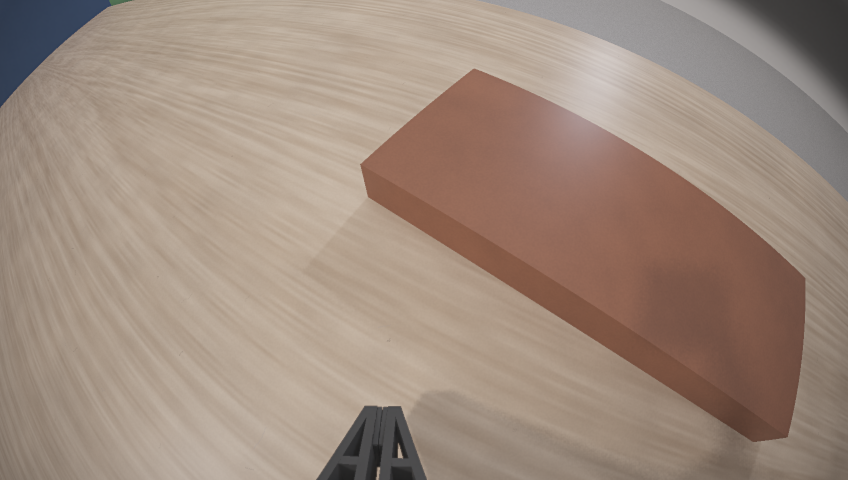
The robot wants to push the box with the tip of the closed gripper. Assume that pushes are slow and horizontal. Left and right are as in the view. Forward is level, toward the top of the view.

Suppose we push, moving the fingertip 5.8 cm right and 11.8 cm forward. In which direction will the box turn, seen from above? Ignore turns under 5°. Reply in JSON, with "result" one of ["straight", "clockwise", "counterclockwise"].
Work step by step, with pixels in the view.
The push goes from (384, 418) to (525, 129).
In the view, it goes mostly up.
The center of mass is at (634, 241). Projected to the push's height, it's at (641, 233).
The push's line passes left of the center of mass.
Pushing up, left of the center of mass, turns it clockwise.
Answer: {"result": "clockwise"}

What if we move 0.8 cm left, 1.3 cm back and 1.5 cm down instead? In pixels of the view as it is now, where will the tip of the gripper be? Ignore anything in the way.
(365, 454)
